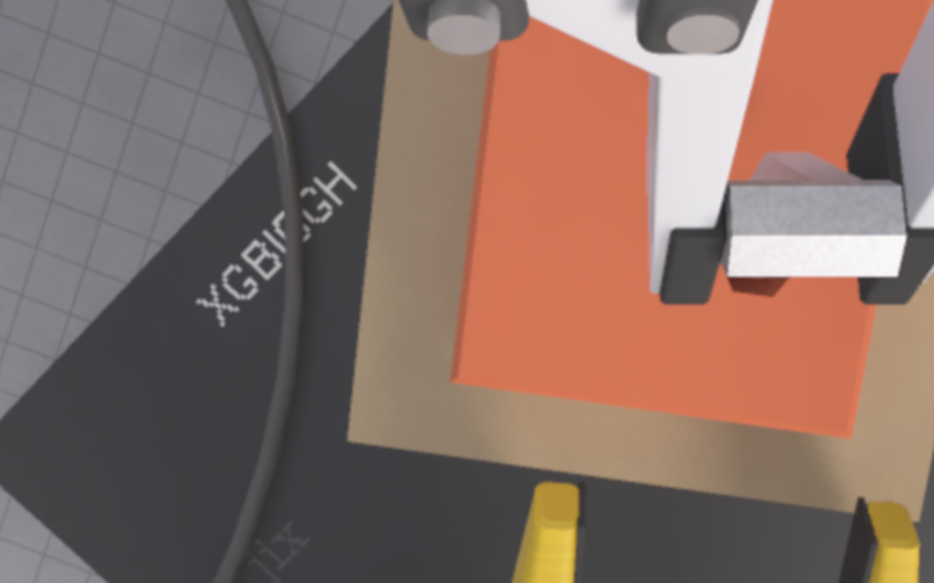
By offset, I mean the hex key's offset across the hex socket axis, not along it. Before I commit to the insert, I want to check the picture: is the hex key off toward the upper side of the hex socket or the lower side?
It's off toward the upper side in the picture.
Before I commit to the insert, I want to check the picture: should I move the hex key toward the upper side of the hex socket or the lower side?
Move it toward the lower side in the picture.
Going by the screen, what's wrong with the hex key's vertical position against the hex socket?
It's high
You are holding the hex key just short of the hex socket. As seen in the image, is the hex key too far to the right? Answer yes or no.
Yes
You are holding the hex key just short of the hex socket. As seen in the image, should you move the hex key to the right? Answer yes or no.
No
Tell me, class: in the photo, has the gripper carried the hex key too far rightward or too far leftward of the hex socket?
It has carried it too far rightward.
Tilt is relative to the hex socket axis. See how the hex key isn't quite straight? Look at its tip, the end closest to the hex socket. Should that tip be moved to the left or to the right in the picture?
Right
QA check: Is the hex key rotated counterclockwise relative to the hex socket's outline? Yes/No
Yes
